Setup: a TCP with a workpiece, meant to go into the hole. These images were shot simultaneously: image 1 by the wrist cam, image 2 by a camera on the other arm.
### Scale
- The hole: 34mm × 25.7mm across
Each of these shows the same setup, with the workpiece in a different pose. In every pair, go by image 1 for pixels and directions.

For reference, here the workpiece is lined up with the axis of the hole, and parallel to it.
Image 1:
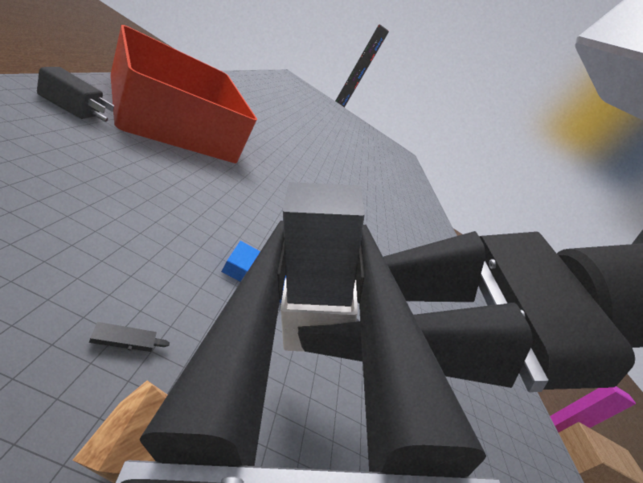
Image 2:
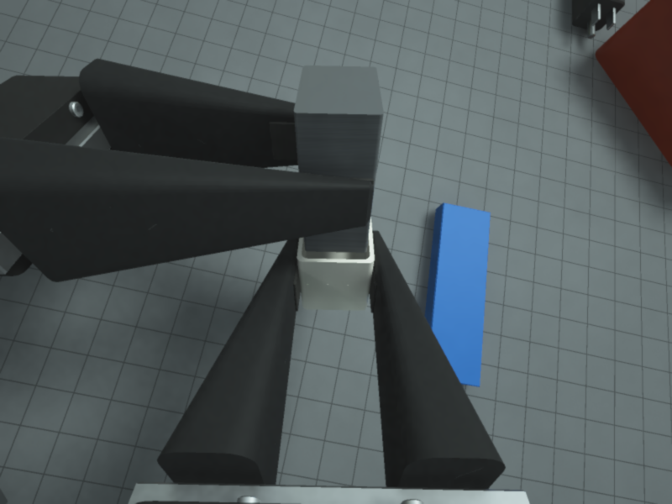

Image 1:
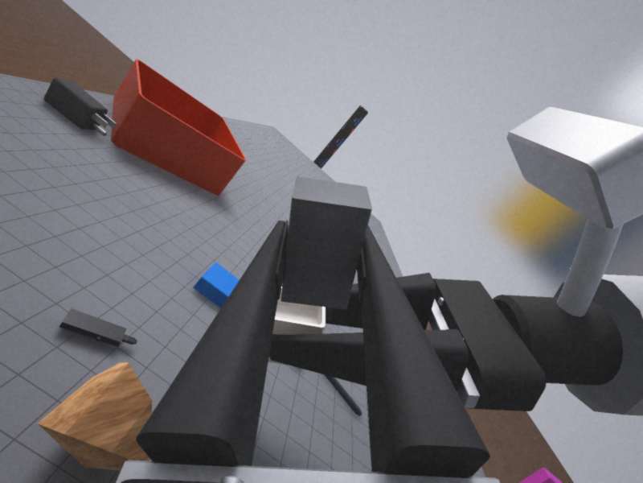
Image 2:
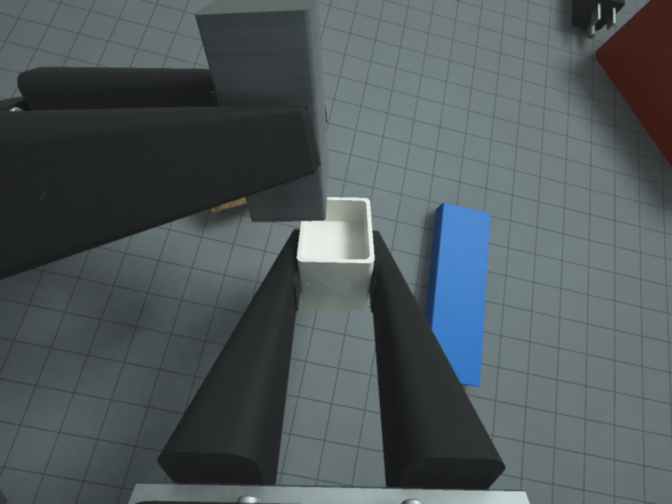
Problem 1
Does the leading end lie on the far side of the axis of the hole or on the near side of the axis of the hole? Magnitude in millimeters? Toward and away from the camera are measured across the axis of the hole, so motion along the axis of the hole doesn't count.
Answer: 13.8 mm to the near side
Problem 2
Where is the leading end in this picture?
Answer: [314, 289]
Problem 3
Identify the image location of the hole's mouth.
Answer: [293, 304]
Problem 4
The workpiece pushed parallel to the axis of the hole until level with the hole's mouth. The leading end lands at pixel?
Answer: [305, 324]

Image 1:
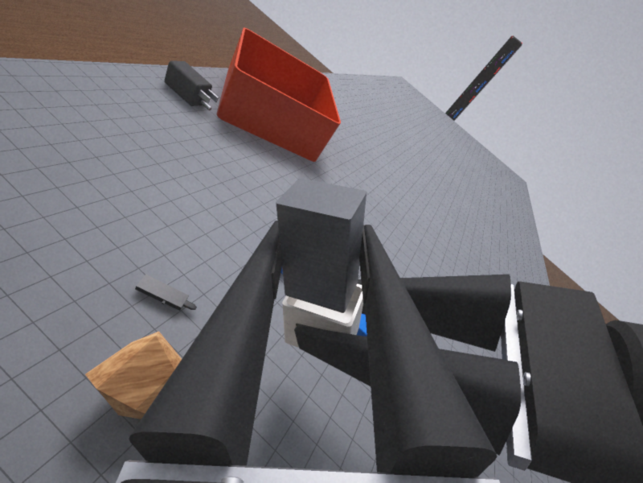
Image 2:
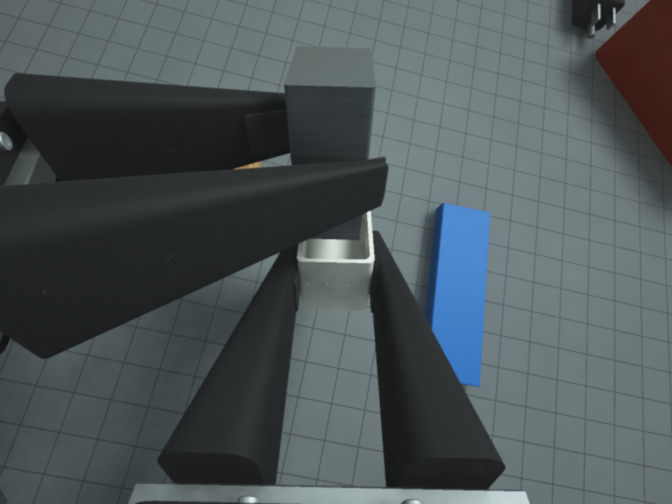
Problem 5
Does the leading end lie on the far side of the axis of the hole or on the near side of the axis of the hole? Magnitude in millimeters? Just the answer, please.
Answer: 1.8 mm to the near side
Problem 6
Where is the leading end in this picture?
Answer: [322, 287]
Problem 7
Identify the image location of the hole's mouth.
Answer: [325, 295]
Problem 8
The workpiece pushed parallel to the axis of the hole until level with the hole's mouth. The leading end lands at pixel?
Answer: [321, 297]

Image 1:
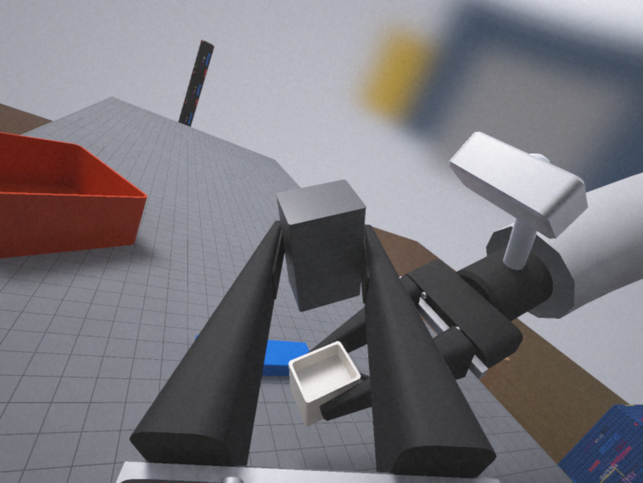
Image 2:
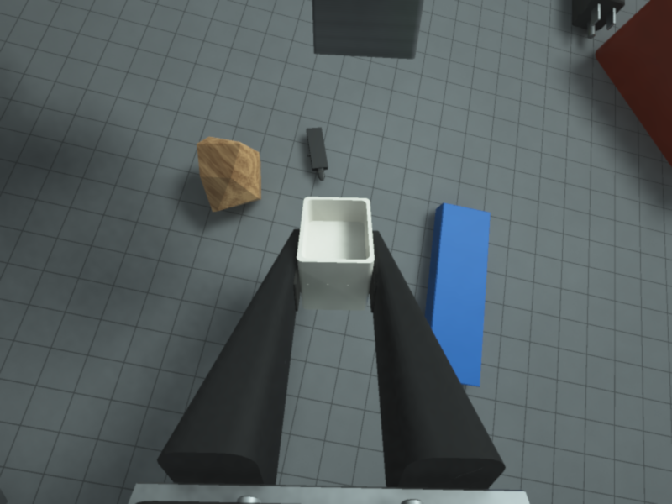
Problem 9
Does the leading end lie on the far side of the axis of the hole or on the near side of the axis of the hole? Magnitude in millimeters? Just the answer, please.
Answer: 6.5 mm to the far side
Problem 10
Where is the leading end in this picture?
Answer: [323, 286]
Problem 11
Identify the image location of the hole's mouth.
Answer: [324, 369]
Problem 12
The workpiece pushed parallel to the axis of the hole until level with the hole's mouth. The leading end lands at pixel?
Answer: [319, 359]

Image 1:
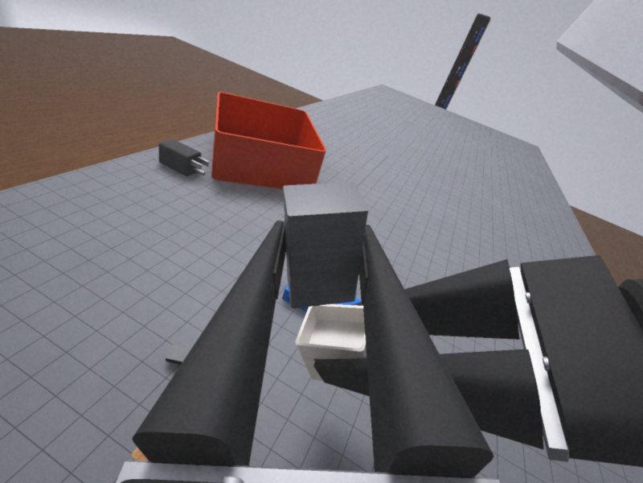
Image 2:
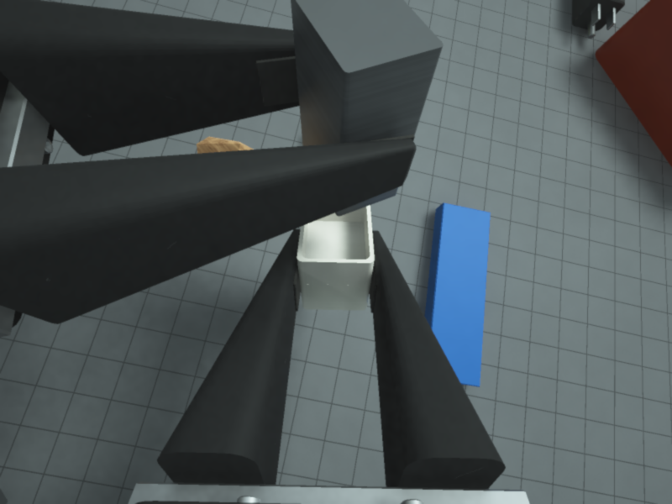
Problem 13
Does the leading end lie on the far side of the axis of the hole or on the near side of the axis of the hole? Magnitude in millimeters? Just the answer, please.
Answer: 5.1 mm to the far side
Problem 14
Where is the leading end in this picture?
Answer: [319, 287]
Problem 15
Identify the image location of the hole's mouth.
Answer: [334, 325]
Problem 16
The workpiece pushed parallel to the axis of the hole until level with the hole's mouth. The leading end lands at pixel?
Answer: [330, 318]

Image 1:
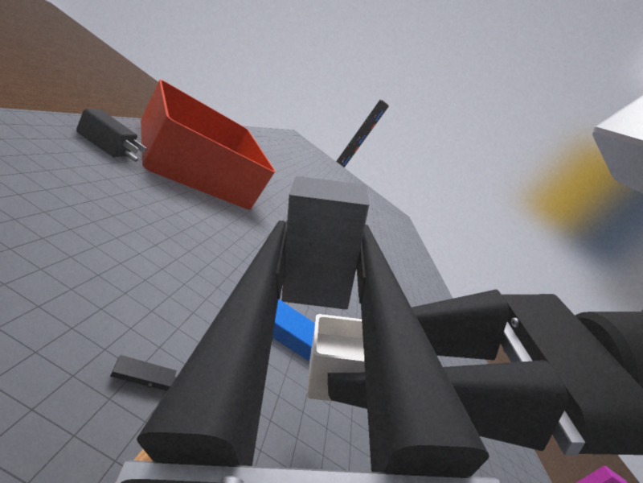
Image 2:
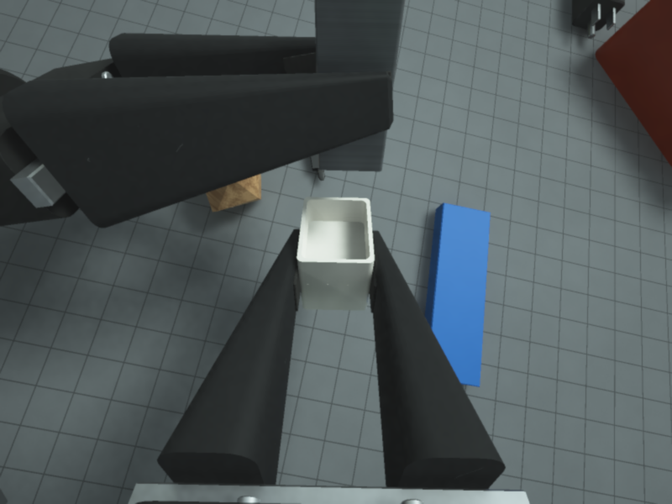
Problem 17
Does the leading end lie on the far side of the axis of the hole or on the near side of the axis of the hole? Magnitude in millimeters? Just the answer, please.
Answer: 2.5 mm to the far side
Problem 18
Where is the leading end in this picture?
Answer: [316, 290]
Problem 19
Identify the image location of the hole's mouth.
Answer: [350, 337]
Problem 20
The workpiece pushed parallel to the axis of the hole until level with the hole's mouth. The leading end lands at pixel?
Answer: [311, 325]
